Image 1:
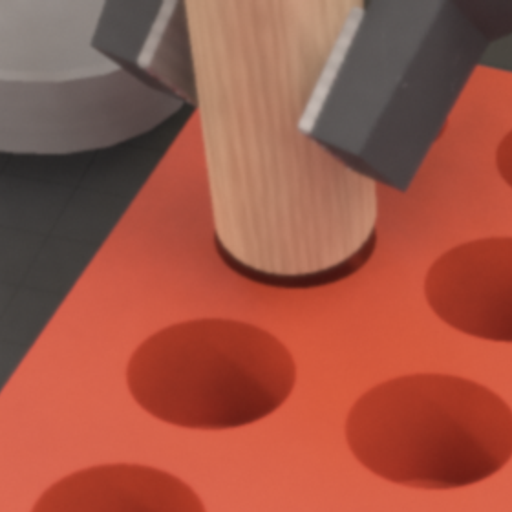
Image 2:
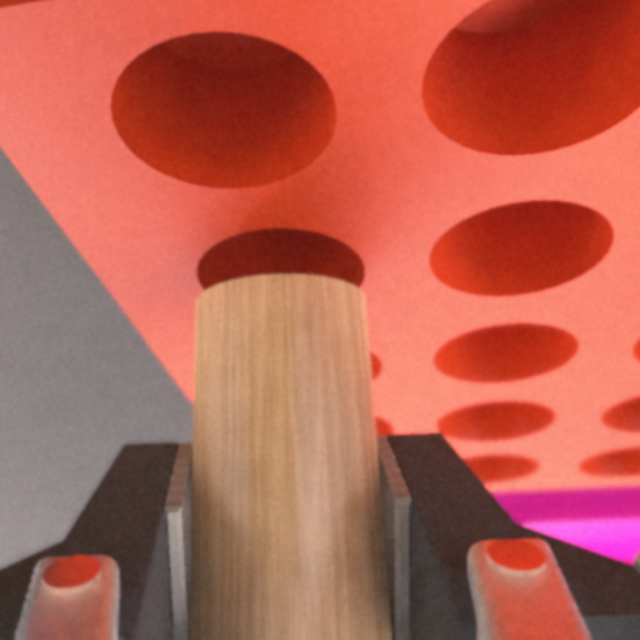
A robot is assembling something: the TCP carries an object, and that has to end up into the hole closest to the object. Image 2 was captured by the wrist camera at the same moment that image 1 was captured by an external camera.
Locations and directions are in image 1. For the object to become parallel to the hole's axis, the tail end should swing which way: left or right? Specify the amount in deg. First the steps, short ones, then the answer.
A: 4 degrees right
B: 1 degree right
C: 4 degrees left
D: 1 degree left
Tip at (295, 212)
30 mm back along its center line: (279, 50)
If it were straight, that would be at (296, 23)
The difference has a component of 17.3 px left
At about 7.93 px/mm, that's 17.3 / 7.93 = 2.2 mm
Its tail end leans asin(2.2 / 30) = 4° that way, so its tip points right
So: A

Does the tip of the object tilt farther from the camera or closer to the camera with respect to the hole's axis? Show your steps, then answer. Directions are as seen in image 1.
Tip at (295, 212)
30 mm back along its center line: (279, 50)
If it were straight, that would be at (296, 23)
The difference has a component of 23.7 px closer to the camera
At about 4.57 px/mm, that's 23.7 / 4.57 = 5.2 mm
Its tail end leans asin(5.2 / 30) = 10° that way, so its tip points farther from the camera
So: Farther
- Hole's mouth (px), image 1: (295, 237)
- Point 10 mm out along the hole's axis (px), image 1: (295, 177)
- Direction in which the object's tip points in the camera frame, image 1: [0.08, 0.55, 0.83]
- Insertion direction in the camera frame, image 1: [0.01, 0.69, 0.73]
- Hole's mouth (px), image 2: (280, 276)
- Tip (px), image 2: (280, 303)
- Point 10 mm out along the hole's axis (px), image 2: (280, 345)
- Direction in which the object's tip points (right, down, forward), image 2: [-0.02, -0.92, 0.39]
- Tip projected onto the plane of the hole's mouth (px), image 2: (280, 276)
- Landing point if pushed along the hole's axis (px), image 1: (295, 237)

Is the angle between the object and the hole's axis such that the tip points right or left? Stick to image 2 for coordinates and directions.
Left

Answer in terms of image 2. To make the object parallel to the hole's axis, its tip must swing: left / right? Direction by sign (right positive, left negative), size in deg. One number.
2
